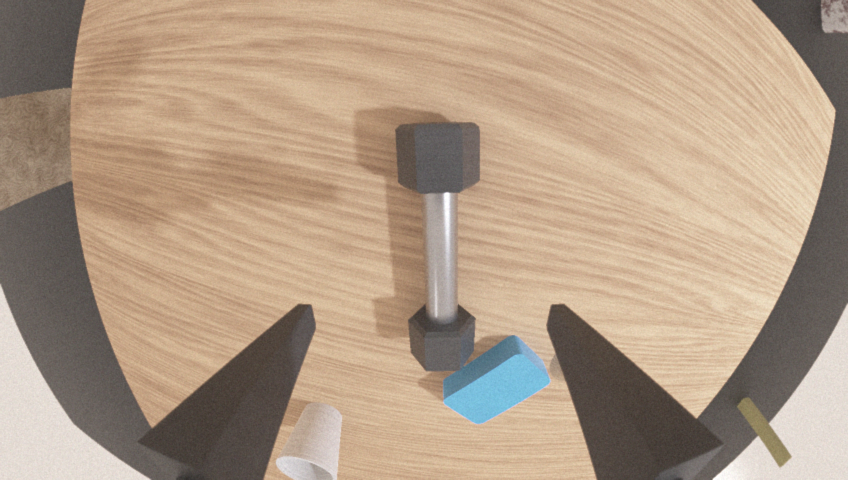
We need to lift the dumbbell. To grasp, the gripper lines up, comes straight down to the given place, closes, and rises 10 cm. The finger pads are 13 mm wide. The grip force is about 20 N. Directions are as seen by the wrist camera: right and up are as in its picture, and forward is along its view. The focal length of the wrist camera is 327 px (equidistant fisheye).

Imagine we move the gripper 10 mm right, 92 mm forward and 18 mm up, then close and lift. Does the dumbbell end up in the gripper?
No.
